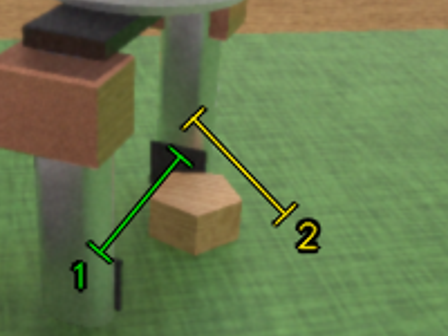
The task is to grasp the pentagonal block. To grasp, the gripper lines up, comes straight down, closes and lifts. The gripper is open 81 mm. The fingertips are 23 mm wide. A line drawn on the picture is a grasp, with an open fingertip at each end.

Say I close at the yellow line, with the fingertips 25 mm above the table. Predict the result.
The fingers miss it, and close on air.
